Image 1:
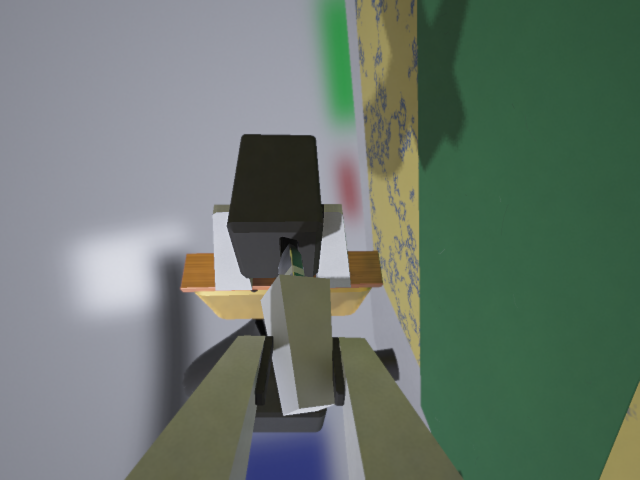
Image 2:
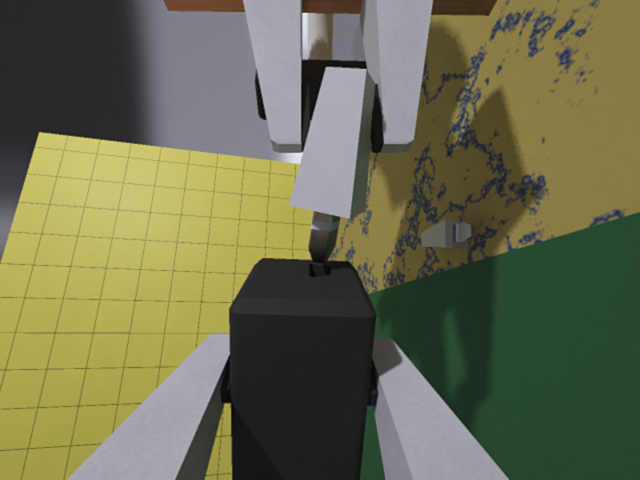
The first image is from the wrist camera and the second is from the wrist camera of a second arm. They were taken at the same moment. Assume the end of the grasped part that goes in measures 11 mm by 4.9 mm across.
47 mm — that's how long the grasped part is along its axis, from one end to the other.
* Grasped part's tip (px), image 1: [289, 249]
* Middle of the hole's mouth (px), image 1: [289, 247]
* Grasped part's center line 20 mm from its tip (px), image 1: [296, 306]
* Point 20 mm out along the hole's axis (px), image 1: [289, 303]
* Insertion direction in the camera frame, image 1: [-0.06, -0.80, 0.59]
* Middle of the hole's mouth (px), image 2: [320, 269]
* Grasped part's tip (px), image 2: [321, 260]
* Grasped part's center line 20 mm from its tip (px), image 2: [333, 187]
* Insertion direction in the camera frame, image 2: [-0.05, 0.97, 0.22]
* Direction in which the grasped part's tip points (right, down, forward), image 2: [-0.15, 0.96, 0.25]
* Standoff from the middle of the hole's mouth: 2 mm
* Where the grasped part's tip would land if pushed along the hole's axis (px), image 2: [320, 267]
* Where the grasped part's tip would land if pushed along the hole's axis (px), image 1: [289, 244]

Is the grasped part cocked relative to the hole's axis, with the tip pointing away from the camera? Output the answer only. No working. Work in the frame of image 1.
No

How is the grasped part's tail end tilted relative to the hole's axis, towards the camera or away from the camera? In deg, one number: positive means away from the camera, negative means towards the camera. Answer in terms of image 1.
2

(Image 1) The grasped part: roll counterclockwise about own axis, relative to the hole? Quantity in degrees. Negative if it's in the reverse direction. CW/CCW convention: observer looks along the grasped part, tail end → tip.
-23

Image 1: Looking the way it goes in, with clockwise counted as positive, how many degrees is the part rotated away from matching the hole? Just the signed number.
+23

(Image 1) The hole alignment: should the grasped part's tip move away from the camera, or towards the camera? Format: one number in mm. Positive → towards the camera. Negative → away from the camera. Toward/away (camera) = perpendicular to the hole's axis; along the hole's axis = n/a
-2

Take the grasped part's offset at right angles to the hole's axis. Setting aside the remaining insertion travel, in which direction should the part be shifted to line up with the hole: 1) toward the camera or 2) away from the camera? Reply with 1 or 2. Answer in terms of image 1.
2

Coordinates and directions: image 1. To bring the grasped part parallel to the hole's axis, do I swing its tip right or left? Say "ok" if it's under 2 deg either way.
Right

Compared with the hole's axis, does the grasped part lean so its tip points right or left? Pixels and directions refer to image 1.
Left

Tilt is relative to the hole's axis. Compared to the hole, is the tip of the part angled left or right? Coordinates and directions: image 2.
Left.

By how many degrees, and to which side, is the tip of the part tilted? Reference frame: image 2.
6° to the left
